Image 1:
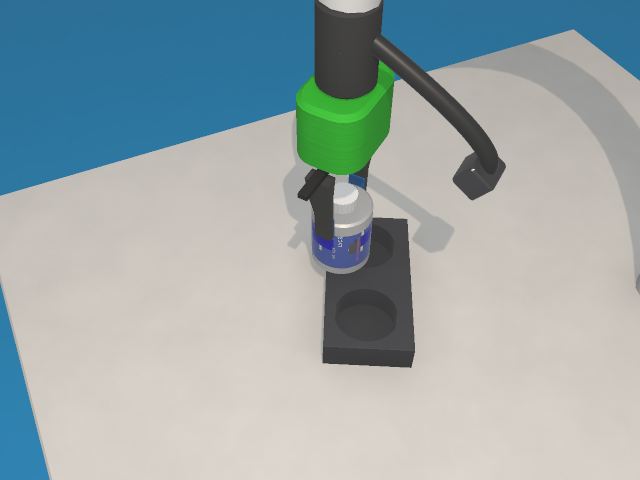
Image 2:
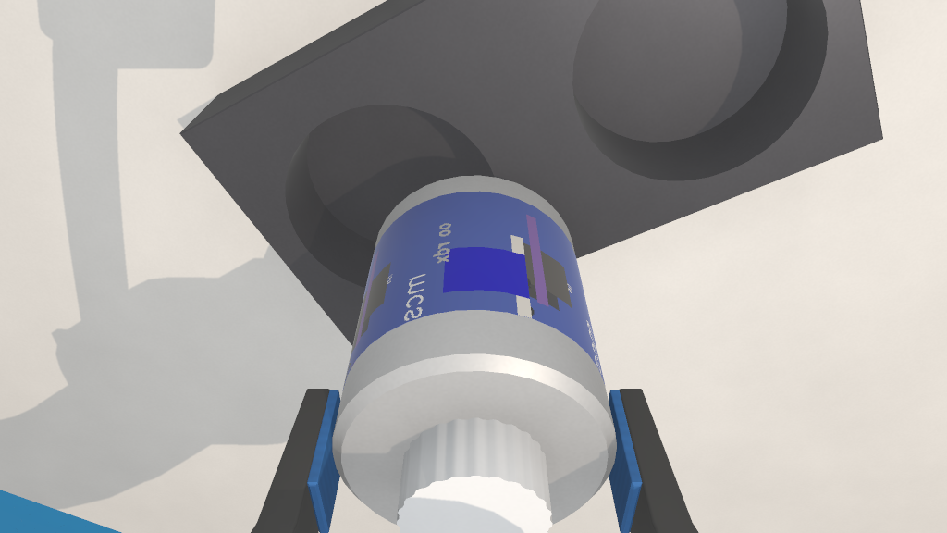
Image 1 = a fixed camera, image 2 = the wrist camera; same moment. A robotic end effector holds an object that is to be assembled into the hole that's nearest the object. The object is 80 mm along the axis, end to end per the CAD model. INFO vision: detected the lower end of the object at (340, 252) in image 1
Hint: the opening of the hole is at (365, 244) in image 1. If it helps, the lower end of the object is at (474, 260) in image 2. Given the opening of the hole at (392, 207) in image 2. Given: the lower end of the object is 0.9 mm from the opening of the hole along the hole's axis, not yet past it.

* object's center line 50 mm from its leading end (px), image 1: (341, 216)
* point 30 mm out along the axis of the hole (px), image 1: (368, 223)
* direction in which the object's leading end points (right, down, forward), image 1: [0.01, 0.66, 0.76]
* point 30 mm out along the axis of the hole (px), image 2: (375, 274)
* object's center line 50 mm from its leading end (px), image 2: (474, 396)
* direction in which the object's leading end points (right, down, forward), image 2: [0.00, -0.58, 0.81]
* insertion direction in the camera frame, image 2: [0.03, -0.57, 0.82]
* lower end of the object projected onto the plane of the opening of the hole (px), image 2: (474, 258)
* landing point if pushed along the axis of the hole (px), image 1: (340, 253)
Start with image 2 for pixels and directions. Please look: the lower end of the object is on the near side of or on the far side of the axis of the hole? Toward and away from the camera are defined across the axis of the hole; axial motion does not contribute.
far side
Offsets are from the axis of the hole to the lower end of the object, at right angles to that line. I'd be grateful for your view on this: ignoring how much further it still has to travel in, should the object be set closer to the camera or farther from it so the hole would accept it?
closer
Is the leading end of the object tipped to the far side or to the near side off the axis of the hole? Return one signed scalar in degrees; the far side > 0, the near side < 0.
-0.6
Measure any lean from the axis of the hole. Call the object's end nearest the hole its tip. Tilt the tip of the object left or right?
Right
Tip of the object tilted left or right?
Left
